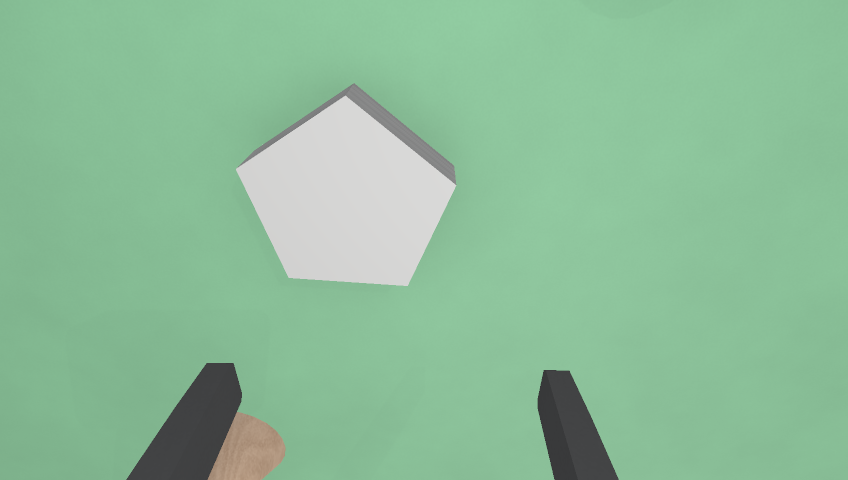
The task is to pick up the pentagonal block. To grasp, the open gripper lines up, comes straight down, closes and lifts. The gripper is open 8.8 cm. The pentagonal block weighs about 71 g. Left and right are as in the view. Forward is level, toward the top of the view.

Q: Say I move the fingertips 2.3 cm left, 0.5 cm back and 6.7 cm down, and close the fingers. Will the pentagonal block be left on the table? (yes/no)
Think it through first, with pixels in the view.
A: Open fingertips: (246, 263) and (452, 267)
Their height above the table: 1.0 cm
Way in: clear.
The fingers overlap it by 0.9 cm from their tips.
Width at the pads: 5.4 cm
Once gripped, the pads press on it about 20° from head-on.
Weight: about 71 g
Center of mass: (351, 198), 3.0 cm horizontally from the middle of where it's gripped
The pads can hold that.
Answer: no

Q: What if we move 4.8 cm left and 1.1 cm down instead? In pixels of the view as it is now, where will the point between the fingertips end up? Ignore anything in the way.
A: (238, 352)

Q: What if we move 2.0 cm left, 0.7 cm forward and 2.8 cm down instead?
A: (335, 302)

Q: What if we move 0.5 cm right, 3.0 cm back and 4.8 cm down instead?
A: (412, 342)

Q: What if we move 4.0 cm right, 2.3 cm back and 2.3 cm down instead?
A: (509, 378)
